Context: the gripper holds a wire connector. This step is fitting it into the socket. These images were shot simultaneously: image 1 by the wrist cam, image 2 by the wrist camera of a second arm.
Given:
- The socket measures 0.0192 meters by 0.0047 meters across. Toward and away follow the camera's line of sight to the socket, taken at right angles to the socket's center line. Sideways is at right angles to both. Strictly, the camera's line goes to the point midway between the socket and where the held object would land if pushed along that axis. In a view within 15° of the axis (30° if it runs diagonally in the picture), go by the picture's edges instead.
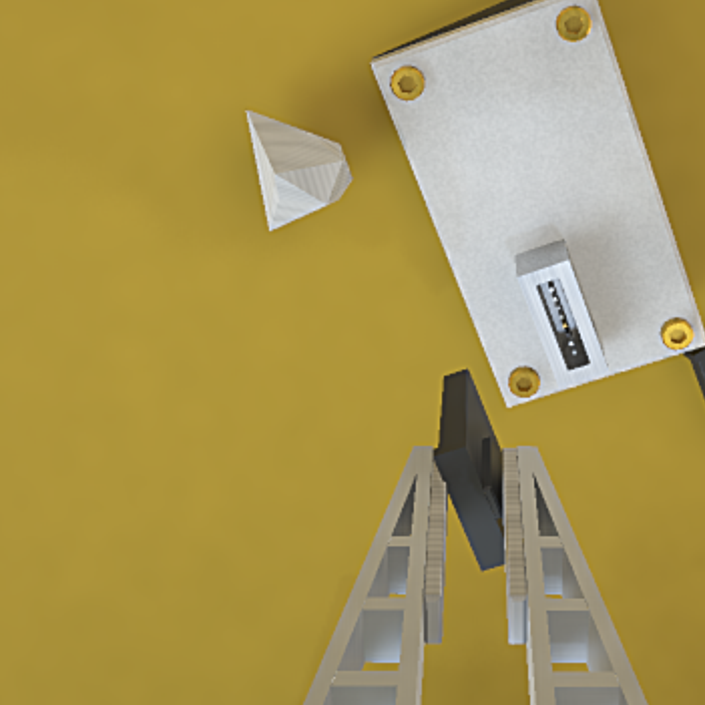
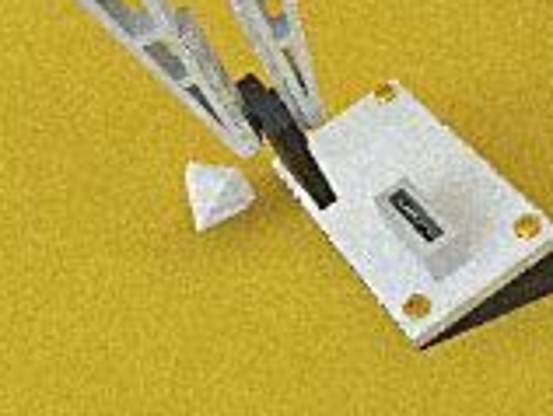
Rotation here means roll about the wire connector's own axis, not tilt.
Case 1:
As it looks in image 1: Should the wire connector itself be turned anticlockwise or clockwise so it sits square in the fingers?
clockwise
